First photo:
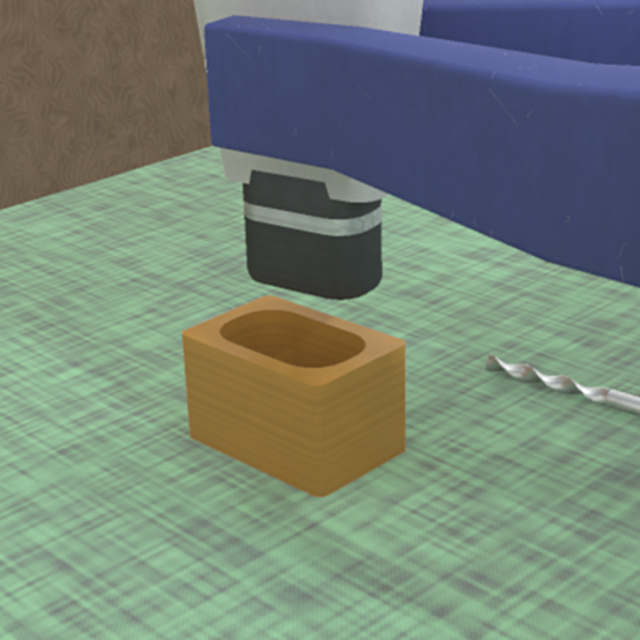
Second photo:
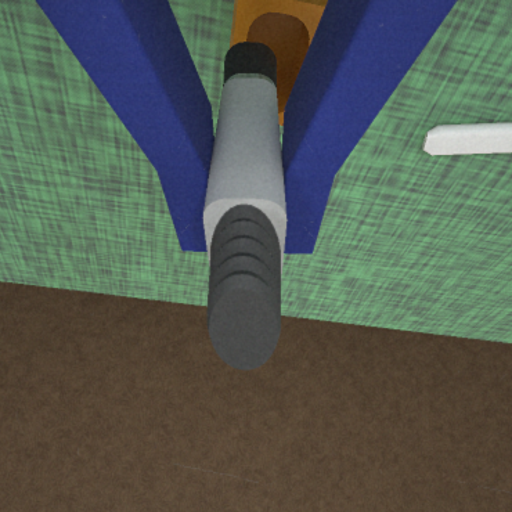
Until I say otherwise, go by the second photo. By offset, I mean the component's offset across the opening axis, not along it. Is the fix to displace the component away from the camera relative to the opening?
Yes
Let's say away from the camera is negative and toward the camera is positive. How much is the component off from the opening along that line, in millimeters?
+1.2 mm
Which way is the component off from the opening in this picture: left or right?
left
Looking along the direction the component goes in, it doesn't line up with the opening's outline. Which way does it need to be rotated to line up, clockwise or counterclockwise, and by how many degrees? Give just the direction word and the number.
clockwise 9
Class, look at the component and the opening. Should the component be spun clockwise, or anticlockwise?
clockwise
